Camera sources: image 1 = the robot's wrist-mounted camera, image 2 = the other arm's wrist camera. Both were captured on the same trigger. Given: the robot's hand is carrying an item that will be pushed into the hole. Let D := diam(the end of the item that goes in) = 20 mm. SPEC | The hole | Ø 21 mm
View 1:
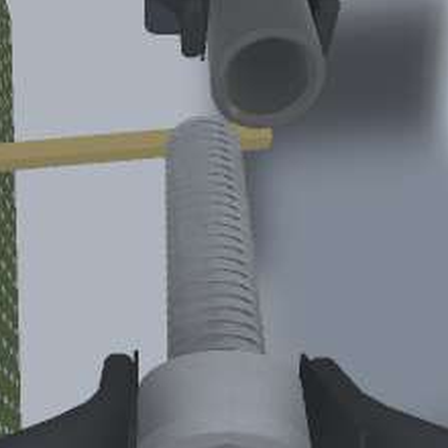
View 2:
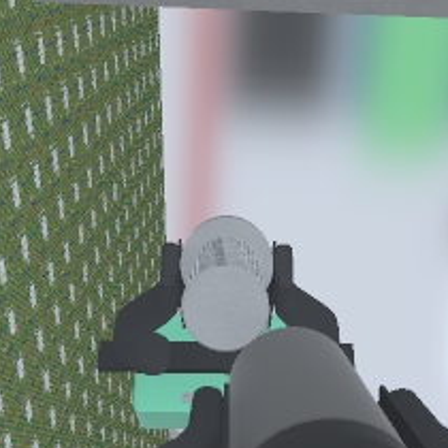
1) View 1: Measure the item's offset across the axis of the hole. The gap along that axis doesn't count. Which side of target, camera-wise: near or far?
Far.
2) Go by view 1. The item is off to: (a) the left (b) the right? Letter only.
a
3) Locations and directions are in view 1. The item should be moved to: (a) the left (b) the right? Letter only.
b
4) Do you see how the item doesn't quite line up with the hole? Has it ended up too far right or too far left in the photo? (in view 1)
It's ended up too far left.
